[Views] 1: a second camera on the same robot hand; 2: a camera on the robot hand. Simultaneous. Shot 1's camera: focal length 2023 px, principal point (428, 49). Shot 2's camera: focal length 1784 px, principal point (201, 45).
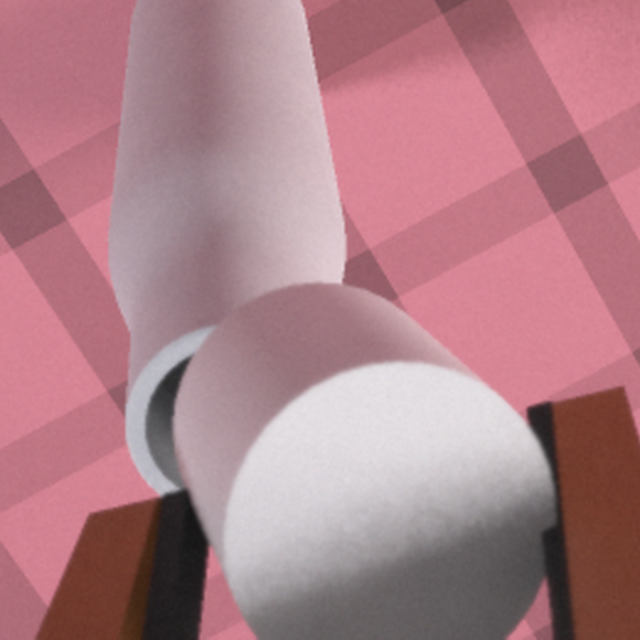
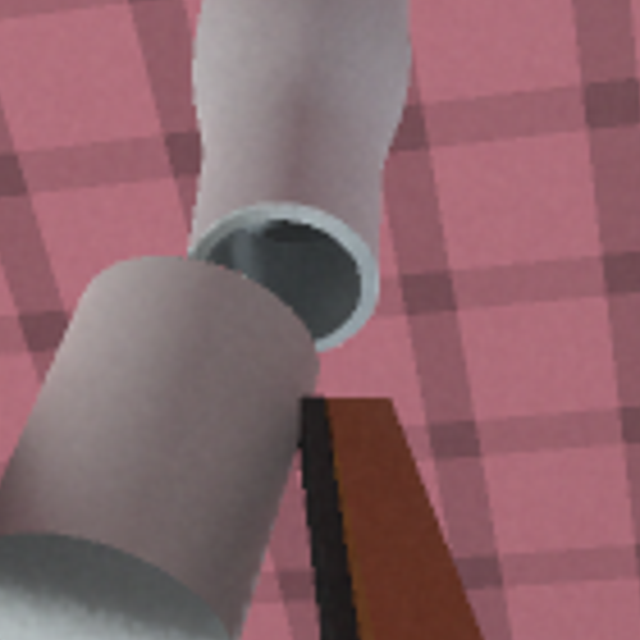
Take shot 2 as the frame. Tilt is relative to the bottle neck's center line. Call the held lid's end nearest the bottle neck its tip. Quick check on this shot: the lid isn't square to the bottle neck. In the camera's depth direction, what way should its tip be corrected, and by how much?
Away from the camera, 11°

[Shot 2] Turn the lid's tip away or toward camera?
away

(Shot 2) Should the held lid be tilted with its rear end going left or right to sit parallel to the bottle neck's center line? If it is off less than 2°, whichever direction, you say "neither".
Right

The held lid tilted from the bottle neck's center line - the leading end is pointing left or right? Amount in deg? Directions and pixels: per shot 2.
10° right

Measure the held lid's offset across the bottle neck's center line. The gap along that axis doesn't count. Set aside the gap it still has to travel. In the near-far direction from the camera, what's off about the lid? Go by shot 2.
It's too far from the camera.

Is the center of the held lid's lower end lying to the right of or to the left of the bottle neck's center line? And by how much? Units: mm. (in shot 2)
7 mm left

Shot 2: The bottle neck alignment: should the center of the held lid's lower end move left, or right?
Right
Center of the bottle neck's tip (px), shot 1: (234, 425)
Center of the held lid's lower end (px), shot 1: (313, 420)
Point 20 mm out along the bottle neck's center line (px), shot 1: (239, 556)
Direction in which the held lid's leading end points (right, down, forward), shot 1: [-0.24, -0.07, 0.97]
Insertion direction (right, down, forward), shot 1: [-0.11, -0.29, 0.95]
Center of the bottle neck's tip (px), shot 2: (281, 284)
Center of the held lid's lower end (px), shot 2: (198, 341)
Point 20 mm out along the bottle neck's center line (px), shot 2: (267, 441)
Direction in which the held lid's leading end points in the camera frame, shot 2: [0.28, -0.63, 0.72]
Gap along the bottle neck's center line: 7 mm
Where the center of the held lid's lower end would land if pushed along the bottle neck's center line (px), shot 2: (205, 293)
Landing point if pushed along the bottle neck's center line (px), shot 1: (308, 382)

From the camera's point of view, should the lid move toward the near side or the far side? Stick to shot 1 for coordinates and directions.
Toward the far side.

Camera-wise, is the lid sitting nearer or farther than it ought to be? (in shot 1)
nearer
